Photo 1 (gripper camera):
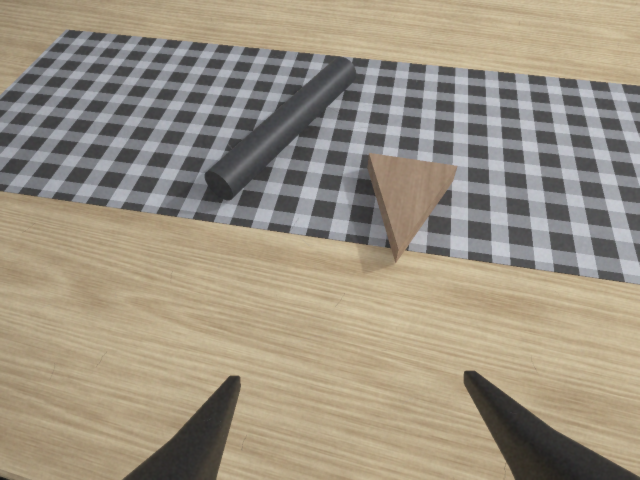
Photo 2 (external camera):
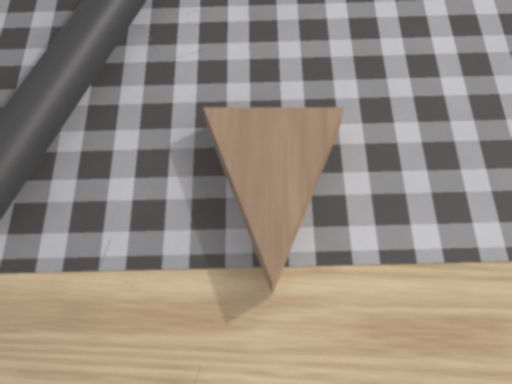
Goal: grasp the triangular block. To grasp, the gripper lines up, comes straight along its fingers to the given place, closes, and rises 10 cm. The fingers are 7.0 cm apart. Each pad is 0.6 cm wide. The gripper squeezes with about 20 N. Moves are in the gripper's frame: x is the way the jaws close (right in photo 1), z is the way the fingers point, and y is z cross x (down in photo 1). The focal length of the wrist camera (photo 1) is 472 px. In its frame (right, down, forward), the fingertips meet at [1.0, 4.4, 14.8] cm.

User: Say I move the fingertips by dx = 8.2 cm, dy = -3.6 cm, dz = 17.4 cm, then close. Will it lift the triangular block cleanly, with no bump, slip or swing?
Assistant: No
